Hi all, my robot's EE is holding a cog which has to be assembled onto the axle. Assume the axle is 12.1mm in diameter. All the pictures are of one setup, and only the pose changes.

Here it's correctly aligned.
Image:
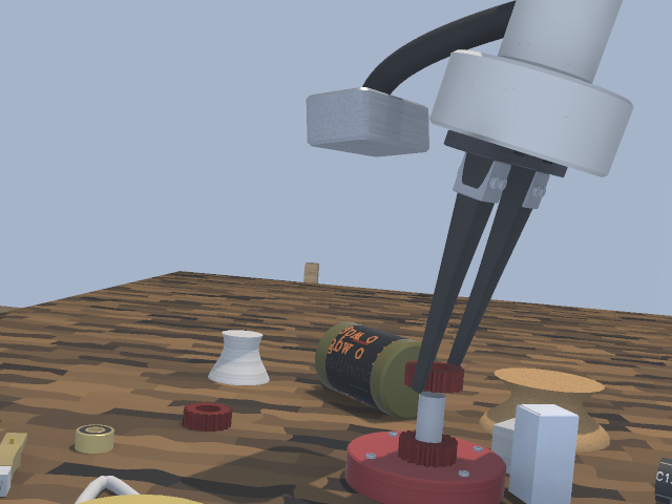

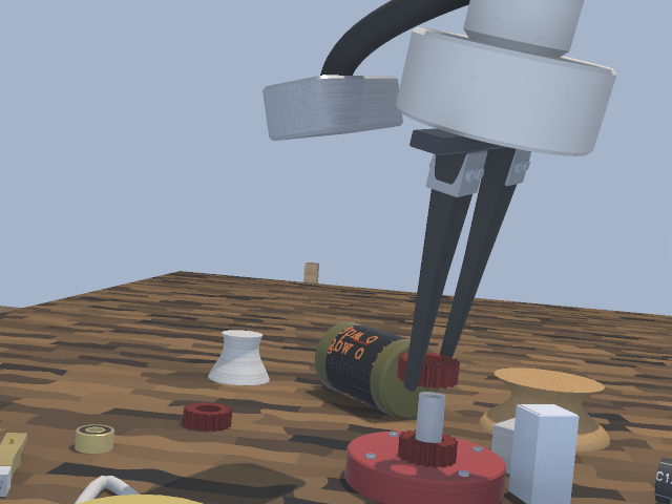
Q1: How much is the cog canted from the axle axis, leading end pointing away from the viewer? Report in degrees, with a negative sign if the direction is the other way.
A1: 4
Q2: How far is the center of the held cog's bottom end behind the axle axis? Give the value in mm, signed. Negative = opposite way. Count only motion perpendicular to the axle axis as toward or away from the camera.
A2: -13.4
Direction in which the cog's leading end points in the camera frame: [-0.09, 0.99, 0.13]

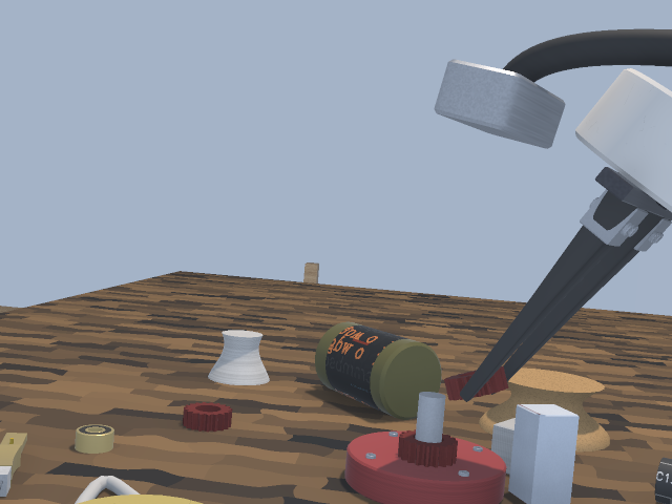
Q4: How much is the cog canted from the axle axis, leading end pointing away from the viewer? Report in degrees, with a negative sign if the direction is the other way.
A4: -6
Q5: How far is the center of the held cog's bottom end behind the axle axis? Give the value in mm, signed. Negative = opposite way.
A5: -9.3
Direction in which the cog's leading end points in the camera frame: [0.22, 0.97, -0.11]

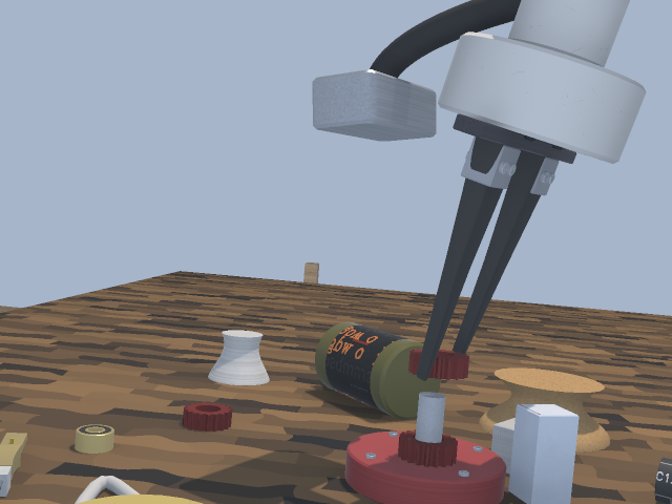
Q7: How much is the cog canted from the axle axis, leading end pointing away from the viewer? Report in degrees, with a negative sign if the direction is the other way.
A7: -1
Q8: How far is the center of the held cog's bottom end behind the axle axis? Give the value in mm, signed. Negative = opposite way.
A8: -3.1
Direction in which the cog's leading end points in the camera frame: [-0.07, 1.00, 0.03]
